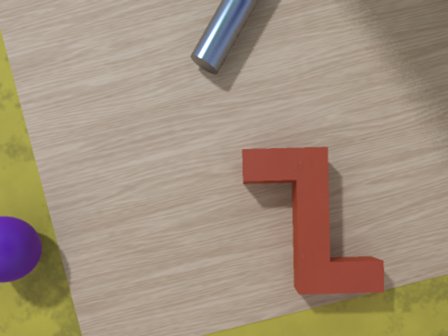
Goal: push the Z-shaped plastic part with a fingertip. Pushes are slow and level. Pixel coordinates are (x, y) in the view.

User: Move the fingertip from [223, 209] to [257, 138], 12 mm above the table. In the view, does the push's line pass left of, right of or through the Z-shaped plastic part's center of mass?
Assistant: Left of it

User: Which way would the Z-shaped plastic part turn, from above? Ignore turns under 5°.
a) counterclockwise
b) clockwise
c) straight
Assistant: b
